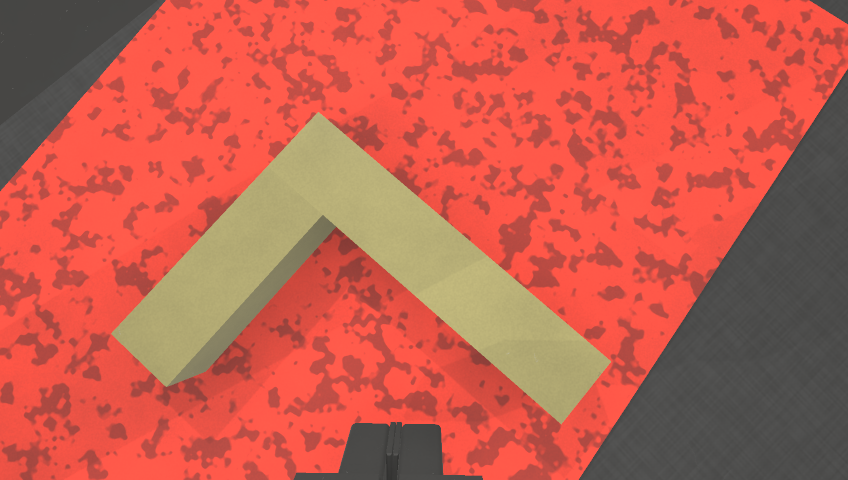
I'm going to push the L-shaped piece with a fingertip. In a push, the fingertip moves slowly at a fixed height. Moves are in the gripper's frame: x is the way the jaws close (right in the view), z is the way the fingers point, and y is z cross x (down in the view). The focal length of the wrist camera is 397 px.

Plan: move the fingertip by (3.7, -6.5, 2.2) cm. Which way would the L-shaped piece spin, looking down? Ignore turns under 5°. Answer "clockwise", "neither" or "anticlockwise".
anticlockwise
